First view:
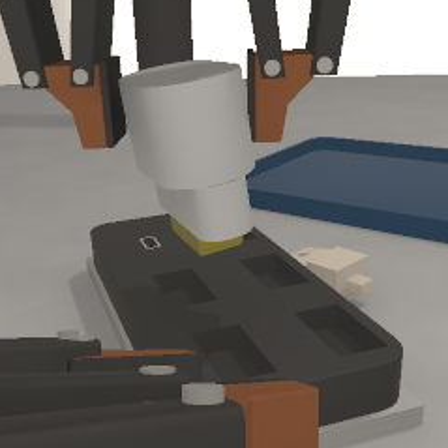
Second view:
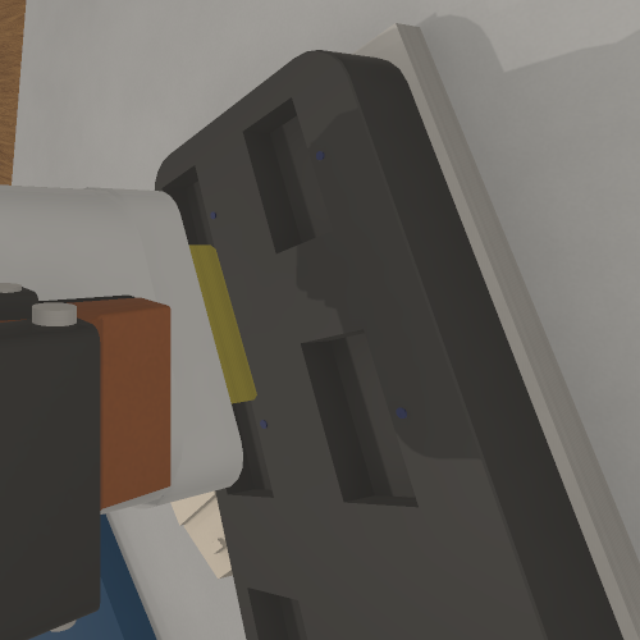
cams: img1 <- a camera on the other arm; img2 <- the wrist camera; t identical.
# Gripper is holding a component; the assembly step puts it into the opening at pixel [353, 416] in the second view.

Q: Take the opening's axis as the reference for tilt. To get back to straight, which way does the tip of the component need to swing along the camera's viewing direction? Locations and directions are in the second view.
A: Toward the camera
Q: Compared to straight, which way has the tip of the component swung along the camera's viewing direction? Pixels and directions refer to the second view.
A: Away from the camera
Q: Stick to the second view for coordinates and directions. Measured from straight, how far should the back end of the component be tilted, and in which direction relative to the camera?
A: 7°, away from the camera
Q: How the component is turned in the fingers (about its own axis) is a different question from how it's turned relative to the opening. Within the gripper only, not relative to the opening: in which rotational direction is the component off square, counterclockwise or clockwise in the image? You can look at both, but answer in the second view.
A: Counterclockwise
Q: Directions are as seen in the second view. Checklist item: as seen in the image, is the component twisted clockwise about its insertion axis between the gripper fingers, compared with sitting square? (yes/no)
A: No
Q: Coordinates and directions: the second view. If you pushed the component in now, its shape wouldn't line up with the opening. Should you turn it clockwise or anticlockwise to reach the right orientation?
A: Turn it clockwise.
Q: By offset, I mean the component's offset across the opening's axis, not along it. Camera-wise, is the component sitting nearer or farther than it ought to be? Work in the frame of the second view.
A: farther
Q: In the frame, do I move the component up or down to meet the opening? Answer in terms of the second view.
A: down
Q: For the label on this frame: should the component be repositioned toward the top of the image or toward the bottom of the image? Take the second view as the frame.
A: Bottom
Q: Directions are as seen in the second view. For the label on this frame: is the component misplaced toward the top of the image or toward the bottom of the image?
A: Top
